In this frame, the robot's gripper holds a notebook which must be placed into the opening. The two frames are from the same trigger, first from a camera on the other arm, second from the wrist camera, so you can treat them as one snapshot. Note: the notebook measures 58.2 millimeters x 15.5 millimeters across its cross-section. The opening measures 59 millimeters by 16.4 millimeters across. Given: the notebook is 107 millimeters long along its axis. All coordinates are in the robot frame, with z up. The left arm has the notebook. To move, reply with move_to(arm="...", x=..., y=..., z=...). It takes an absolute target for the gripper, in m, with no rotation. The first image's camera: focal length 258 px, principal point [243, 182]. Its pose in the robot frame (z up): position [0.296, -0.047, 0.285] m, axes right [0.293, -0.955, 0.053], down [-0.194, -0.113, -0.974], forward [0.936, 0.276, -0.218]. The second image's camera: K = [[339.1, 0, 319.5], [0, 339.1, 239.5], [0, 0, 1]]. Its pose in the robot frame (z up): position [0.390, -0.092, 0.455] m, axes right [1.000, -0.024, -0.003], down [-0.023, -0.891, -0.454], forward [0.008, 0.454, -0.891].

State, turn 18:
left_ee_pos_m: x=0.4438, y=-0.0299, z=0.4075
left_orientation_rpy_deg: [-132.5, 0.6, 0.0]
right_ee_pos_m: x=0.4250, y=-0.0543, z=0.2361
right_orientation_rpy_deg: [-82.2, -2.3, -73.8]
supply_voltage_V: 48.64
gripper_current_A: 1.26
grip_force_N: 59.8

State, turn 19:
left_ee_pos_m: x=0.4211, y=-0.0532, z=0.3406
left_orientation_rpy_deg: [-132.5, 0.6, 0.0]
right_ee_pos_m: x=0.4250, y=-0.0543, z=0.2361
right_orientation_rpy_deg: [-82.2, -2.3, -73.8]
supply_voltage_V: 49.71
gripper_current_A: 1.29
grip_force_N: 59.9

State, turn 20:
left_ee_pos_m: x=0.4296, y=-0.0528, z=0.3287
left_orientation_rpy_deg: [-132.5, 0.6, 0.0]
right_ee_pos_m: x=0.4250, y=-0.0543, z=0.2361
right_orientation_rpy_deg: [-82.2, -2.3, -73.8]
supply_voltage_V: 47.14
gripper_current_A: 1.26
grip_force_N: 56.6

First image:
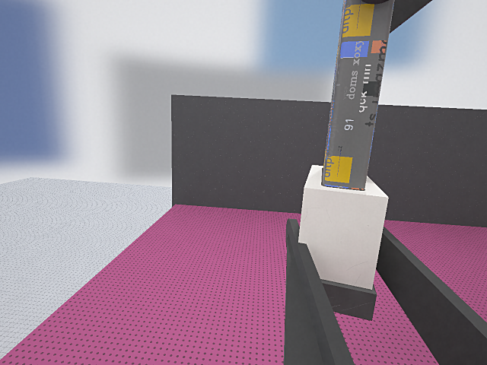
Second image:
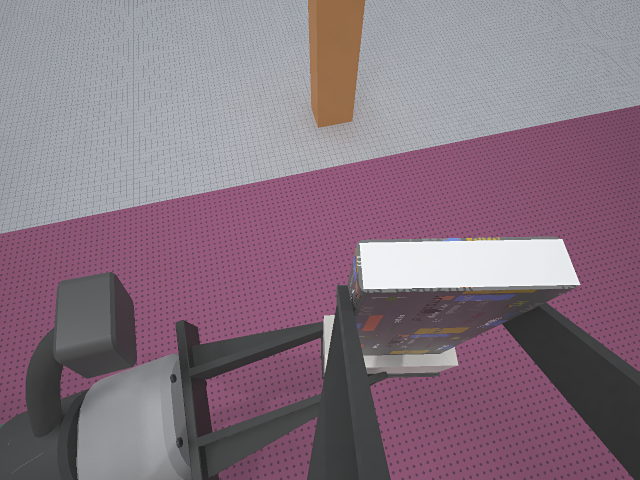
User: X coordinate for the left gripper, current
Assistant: 0.4296

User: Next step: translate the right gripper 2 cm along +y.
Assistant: move_to(arm="right", x=0.4250, y=-0.0343, z=0.2361)

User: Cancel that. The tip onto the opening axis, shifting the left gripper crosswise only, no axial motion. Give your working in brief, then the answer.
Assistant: Now at x=0.4296, y=-0.0528, z=0.3287
Move by x=-0.0003, y=0.0002, z=0.0000
x: 0.4296 - 0.0003 = 0.4293
y: -0.0528 + 0.0002 = -0.0526
z: 0.3287 + 0.0000 = 0.3287
Final answer: move_to(arm="left", x=0.4293, y=-0.0526, z=0.3287)
